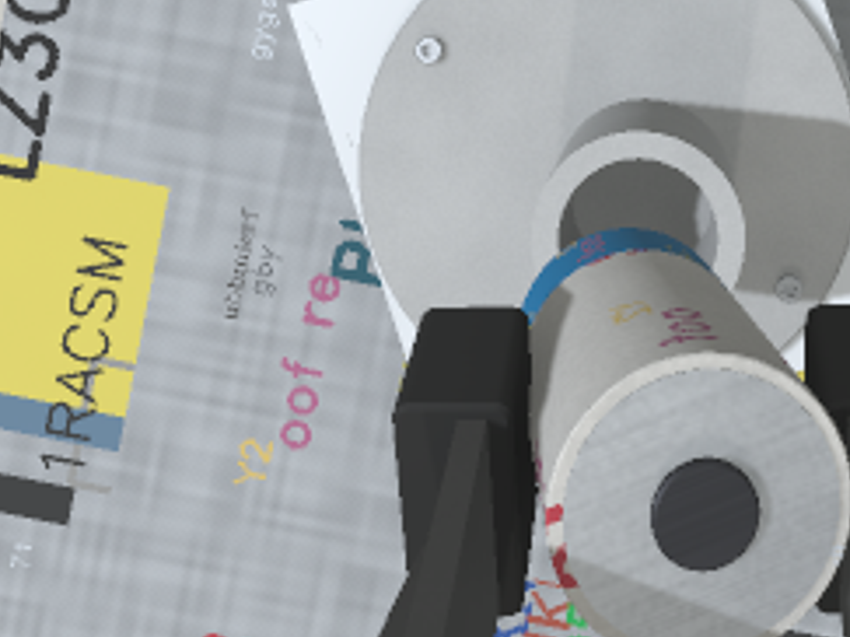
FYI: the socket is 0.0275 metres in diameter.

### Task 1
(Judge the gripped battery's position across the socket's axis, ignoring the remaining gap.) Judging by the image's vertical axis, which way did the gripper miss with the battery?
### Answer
Up

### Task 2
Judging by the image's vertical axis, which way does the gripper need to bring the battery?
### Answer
Down

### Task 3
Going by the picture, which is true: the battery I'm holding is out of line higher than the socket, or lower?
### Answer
higher

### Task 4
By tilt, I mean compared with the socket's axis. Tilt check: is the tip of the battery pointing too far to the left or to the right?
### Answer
left
